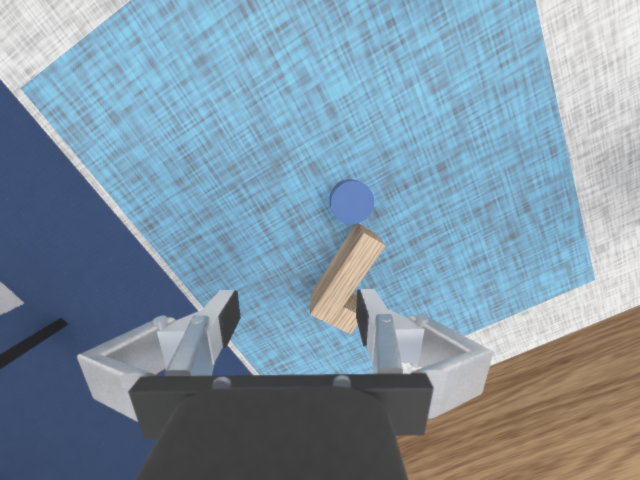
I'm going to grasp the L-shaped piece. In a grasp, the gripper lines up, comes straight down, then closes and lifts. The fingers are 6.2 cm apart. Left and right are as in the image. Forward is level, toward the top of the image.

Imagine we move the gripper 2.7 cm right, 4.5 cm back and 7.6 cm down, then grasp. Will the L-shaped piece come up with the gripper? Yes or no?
Yes

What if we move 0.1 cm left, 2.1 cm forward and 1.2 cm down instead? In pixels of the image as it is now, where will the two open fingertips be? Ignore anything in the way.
(239, 258) and (352, 257)

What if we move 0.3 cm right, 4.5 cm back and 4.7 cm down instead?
(267, 319) and (348, 319)
